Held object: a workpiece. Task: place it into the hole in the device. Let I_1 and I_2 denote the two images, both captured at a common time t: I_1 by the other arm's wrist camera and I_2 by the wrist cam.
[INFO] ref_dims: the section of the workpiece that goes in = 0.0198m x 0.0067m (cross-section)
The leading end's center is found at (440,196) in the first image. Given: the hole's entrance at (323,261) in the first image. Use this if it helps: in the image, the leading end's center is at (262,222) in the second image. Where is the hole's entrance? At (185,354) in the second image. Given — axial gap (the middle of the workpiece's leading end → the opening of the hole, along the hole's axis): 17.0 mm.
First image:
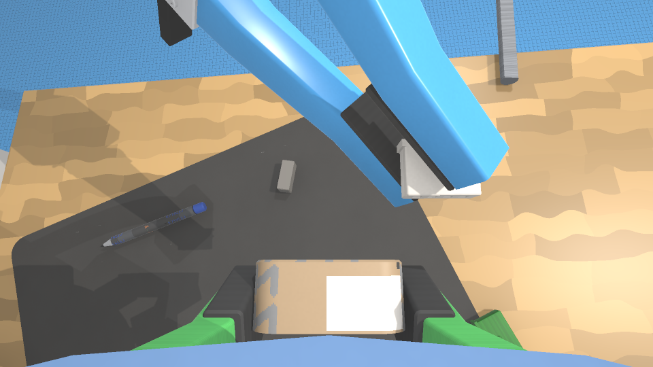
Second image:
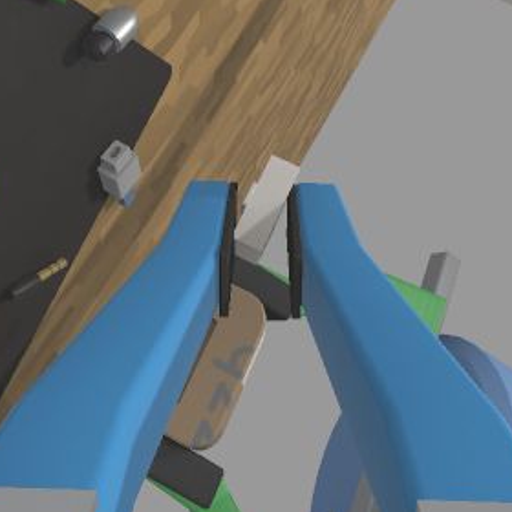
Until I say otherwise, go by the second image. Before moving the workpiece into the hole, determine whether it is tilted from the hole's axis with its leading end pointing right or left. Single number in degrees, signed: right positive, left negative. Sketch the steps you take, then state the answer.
Leading end at (262,222)
10 mm back along its center line: (265,208)
If it were straight, that would be at (262,207)
The difference has a component of 2.7 px right
At about 4.35 px/mm, that's 2.7 / 4.35 = 0.6 mm
Its back end leans asin(0.6 / 10) = 3° that way, so its leading end points left
Answer: -3
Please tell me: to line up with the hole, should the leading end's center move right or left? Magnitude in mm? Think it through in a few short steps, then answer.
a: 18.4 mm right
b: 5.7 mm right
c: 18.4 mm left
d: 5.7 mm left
Leading end at (262,222), hole at (185,354)
Gap along the axis ≈ 17.0 mm
Pushed straight in, it lands at (261,244)
Its miss has a component of 72.6 px right
Scale that way ≈ 3.94 px/mm
Offset = 72.6 / 3.94 = 18.4 mm
Answer: c
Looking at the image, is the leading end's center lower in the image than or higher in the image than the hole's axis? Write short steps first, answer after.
Leading end at (262,222), hole at (185,354)
Gap along the axis ≈ 17.0 mm
Pushed straight in, it lands at (261,244)
Its miss has a component of 109.9 px toward the top of the picture
Scale that way ≈ 4.12 px/mm
Offset = 109.9 / 4.12 = 26.7 mm
Answer: Higher
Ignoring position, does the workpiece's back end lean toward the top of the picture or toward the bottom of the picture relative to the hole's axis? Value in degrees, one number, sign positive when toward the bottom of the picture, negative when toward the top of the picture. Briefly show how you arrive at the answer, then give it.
Leading end at (262,222)
10 mm back along its center line: (265,208)
If it were straight, that would be at (262,207)
The difference has a component of 1.5 px toward the bottom of the picture
At about 4.19 px/mm, that's 1.5 / 4.19 = 0.4 mm
Its back end leans asin(0.4 / 10) = 2° that way, so its leading end points toward the top of the picture
Answer: 2
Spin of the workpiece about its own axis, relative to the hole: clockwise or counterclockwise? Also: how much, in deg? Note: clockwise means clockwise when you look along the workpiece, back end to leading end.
Counterclockwise, 1°
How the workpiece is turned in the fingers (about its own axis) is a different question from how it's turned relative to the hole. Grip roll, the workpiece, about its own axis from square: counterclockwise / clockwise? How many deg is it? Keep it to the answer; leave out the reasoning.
Clockwise, 24°
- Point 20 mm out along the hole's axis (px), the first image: (323,190)
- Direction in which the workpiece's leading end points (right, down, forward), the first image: [0.01, 0.99, -0.17]
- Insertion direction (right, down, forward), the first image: [0.00, 0.97, -0.24]
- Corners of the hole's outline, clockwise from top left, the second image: (193,307), (218,321), (178,405), (151,390)
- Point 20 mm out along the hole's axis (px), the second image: (177,338)
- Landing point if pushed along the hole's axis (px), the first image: (445,260)
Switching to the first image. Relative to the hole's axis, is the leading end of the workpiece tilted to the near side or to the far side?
Far side
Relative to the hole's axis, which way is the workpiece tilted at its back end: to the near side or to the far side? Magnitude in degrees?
Near side, 4°
